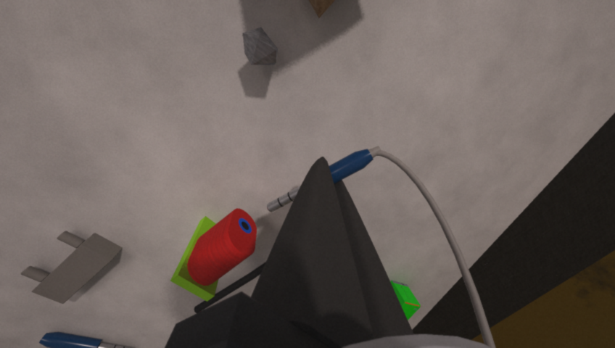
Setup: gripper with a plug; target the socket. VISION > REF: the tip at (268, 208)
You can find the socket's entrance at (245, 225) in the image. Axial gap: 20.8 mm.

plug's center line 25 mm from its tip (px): (301, 190)
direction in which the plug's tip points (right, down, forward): [-0.86, 0.47, 0.22]
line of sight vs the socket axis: 61 deg
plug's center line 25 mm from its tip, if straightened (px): (298, 185)
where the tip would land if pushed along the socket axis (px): (244, 226)
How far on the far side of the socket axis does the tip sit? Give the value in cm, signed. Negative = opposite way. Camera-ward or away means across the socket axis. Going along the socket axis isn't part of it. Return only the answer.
-0.12
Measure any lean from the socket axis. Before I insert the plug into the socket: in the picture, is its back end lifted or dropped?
Dropped
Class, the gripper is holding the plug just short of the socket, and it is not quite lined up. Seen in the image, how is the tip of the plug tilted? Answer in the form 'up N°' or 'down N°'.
up 9°
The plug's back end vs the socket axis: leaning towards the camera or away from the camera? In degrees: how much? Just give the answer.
4 deg towards
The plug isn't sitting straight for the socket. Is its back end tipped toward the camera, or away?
Toward
